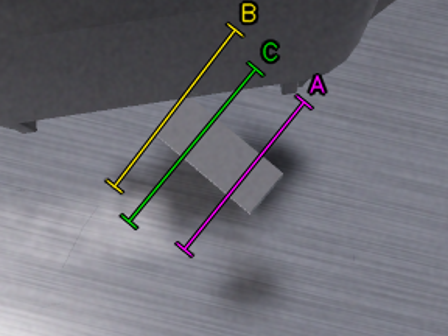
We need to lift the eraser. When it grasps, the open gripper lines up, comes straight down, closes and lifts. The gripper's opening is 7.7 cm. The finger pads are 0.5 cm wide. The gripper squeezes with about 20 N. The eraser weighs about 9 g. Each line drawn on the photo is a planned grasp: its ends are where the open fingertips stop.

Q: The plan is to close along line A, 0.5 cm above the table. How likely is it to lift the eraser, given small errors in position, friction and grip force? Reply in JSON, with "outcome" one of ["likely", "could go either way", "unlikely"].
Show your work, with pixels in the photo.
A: Open fingertips: [184, 249] and [304, 102]
Way in: clear.
The fingers overlap it by 0.6 cm from their tips.
Width at the pads: 1.9 cm
Once gripped, the pads press on it head-on.
Weight: about 9 g
Center of mass: [218, 154], 1.3 cm horizontally from the middle of where it's gripped
The pads can hold that.
Answer: {"outcome": "likely"}
